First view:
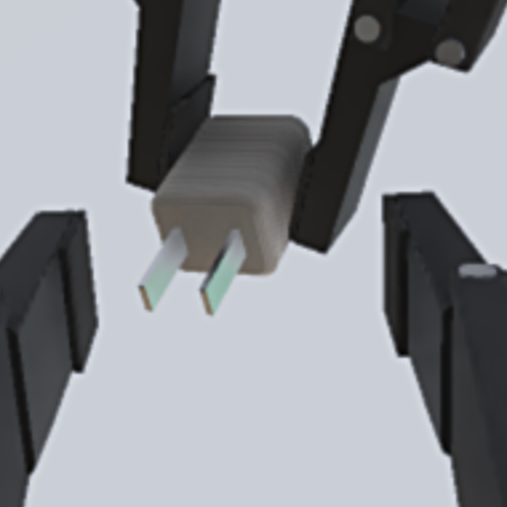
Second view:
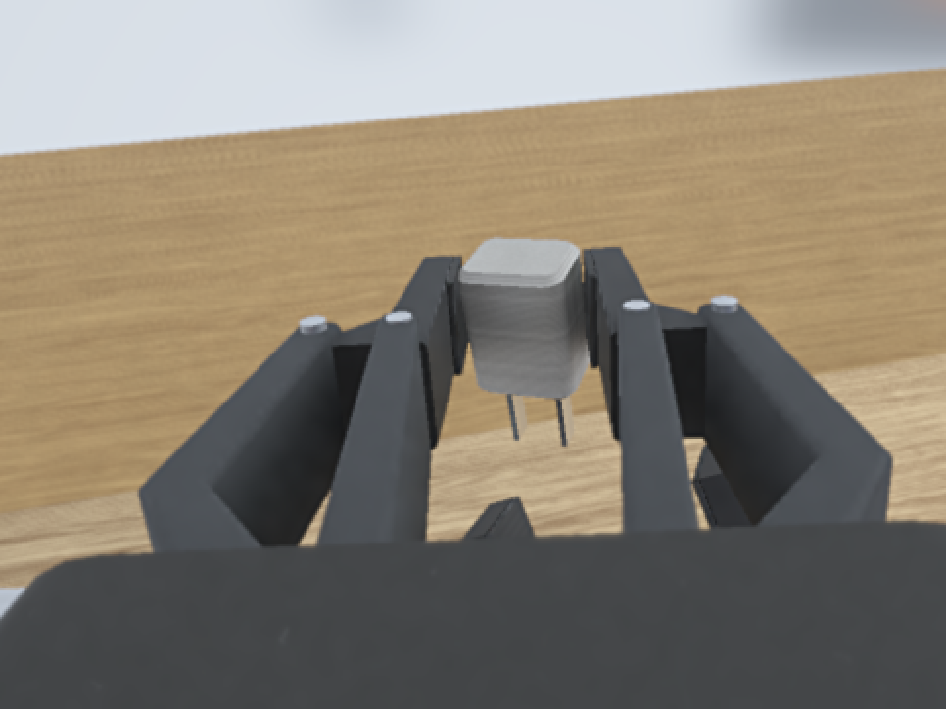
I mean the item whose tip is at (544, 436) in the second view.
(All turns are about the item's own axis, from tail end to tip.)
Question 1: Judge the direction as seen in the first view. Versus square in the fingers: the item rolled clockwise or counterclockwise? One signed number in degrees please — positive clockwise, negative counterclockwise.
-19
